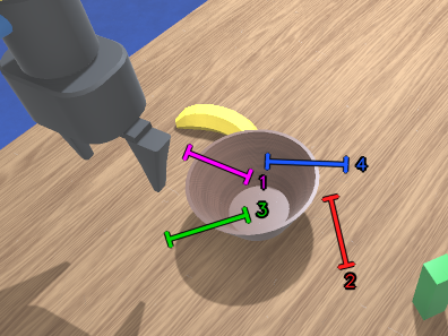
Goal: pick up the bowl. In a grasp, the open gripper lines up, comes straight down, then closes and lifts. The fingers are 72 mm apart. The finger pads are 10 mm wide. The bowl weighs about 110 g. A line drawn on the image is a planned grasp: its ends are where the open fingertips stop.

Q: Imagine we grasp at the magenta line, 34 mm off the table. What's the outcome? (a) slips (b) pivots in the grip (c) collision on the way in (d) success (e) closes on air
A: b
